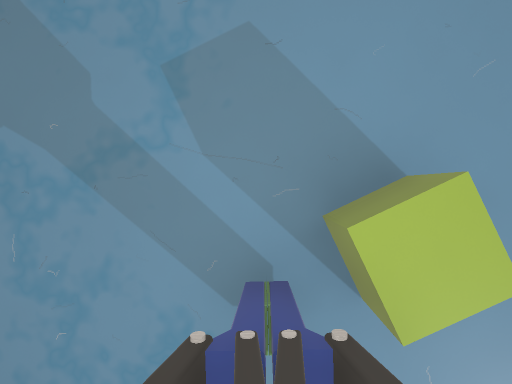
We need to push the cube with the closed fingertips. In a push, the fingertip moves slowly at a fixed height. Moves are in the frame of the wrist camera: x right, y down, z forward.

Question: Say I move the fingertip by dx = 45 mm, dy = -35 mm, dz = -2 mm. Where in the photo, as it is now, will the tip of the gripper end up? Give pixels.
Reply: [358, 232]

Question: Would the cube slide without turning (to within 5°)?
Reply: No.

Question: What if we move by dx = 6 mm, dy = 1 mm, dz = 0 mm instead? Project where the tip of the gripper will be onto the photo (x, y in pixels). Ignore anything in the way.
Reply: [280, 304]

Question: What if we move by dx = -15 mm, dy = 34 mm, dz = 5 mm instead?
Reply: [238, 363]

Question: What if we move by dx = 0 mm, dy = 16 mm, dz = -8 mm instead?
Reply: [267, 341]
